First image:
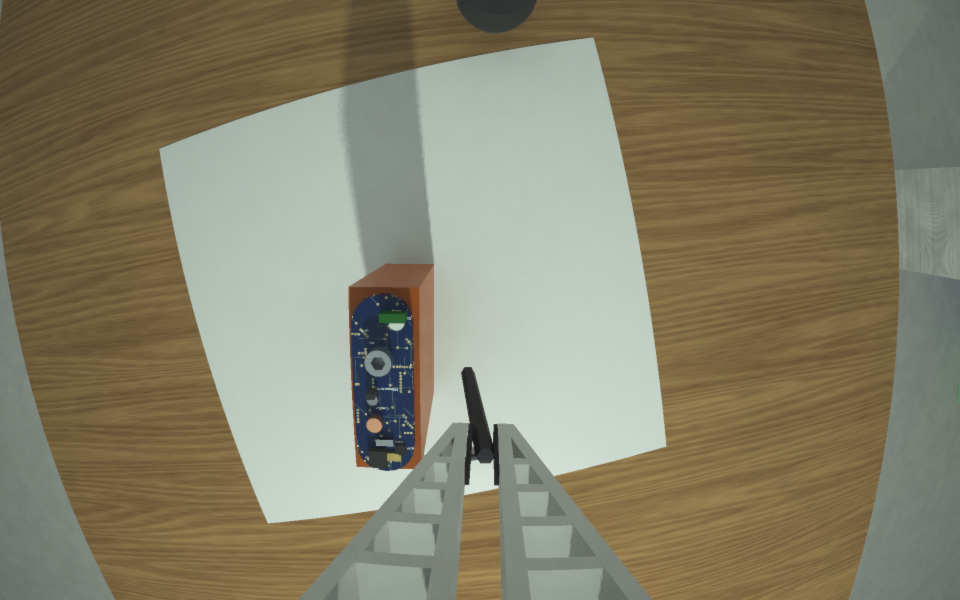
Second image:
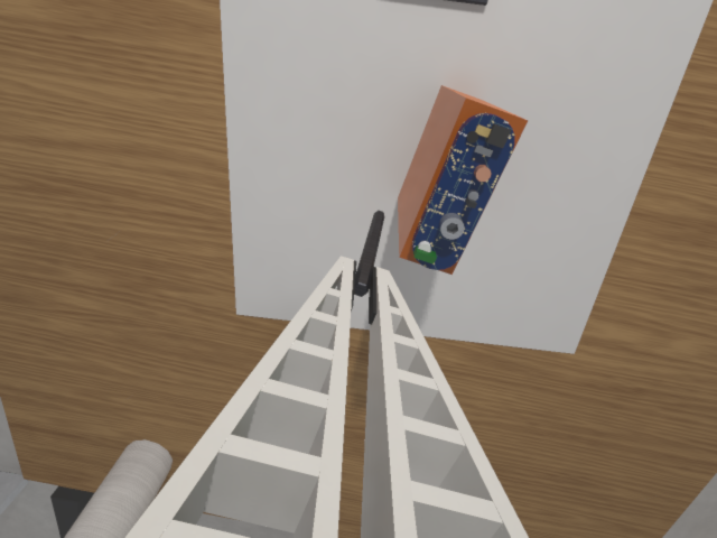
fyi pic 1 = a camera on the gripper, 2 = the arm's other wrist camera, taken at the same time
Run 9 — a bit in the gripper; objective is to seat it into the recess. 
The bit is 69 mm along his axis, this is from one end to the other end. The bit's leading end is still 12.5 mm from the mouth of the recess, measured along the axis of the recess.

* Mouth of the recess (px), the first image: [377, 363]
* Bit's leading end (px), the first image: [467, 372]
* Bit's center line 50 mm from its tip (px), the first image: [479, 425]
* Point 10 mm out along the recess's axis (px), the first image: [373, 371]
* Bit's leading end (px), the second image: [379, 215]
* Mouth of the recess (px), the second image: [452, 228]
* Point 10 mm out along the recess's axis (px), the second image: [455, 236]
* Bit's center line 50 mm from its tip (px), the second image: [367, 262]
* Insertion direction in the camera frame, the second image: [0.09, -0.44, 0.89]
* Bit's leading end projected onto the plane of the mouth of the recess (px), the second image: [380, 206]
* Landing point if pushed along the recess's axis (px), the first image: [467, 363]
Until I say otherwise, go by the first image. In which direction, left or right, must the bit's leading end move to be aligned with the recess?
Left
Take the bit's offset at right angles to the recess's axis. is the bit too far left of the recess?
no
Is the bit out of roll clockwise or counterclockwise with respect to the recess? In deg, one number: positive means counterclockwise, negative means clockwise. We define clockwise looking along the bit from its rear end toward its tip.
0
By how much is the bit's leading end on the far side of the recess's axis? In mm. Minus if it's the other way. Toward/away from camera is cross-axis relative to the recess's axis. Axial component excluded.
-10
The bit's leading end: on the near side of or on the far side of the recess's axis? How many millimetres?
Near side, 10 mm
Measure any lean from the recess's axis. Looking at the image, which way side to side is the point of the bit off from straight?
Left
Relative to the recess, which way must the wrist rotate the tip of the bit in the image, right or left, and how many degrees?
Right, 3 degrees
